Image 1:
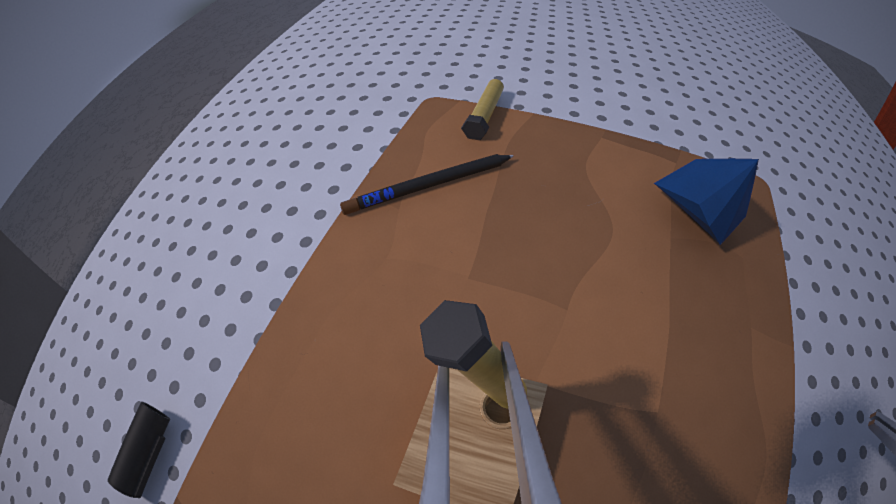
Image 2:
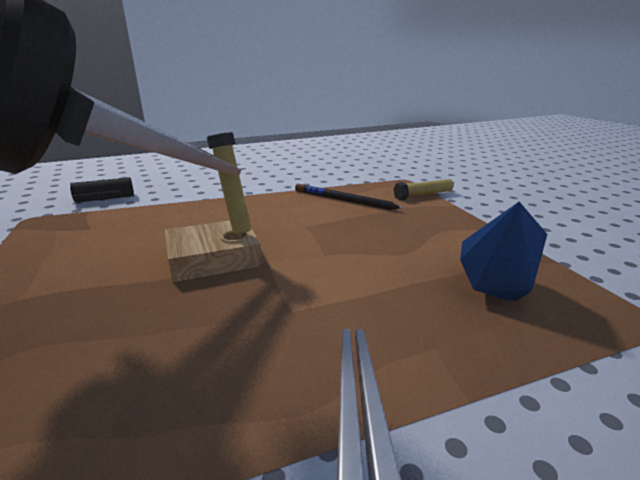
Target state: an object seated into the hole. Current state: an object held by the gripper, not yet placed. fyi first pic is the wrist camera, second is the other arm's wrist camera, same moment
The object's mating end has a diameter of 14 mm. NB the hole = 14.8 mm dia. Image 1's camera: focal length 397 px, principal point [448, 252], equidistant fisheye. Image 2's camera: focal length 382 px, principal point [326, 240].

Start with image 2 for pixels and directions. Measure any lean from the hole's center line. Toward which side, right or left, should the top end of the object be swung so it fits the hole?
right
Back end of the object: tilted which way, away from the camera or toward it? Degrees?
Away from the camera, 16°
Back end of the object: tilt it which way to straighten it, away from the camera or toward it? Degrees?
Toward the camera, 16°
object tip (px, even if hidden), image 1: [511, 393]
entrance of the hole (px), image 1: [502, 406]
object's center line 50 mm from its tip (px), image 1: [473, 353]
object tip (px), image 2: [242, 231]
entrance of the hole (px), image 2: [234, 235]
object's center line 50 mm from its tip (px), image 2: [226, 162]
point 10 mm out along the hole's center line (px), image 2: [233, 222]
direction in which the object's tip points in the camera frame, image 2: [0.18, 0.96, 0.23]
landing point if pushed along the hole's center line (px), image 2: [242, 234]
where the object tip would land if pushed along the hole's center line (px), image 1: [511, 394]
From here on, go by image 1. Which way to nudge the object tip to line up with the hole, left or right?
left
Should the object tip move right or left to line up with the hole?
left
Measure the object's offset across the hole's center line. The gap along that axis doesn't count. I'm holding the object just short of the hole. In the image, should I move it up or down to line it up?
down
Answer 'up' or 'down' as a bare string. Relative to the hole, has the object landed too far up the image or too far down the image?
up
